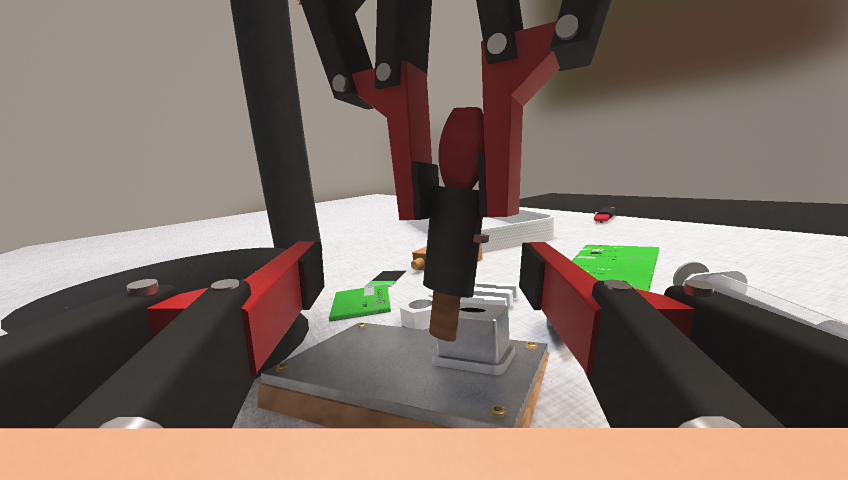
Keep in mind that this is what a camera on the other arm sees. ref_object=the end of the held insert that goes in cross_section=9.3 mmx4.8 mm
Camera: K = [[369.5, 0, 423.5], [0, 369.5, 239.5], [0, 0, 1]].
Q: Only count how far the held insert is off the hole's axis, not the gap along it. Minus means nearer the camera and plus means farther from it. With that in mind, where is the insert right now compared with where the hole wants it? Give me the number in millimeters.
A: -31.6 mm

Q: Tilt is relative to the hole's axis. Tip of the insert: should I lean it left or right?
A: Right.

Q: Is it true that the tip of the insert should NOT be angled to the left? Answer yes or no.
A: yes

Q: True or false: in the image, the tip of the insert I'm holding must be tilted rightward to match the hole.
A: True

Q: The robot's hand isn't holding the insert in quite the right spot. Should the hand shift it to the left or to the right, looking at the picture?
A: It should shift it to the right.

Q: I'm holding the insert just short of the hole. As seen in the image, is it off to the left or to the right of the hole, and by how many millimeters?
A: To the left, 10.5 mm

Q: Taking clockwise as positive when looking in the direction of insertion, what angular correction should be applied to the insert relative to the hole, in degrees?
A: -11.9°

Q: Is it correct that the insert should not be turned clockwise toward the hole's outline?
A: Yes

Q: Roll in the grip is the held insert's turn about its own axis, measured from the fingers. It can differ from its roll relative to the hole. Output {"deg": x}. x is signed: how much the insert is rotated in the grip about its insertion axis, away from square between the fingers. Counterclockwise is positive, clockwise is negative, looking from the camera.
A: {"deg": -11.8}

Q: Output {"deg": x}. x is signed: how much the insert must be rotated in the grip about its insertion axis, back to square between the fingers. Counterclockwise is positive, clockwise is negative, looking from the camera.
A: {"deg": 11.8}

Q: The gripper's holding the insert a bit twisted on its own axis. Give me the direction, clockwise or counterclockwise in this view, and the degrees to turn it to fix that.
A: Counterclockwise, 11.8°

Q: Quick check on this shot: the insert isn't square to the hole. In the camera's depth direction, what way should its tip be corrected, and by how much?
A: Toward the camera, 2.9°

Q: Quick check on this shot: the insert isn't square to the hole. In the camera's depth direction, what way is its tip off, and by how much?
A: Away from the camera, 2.9°
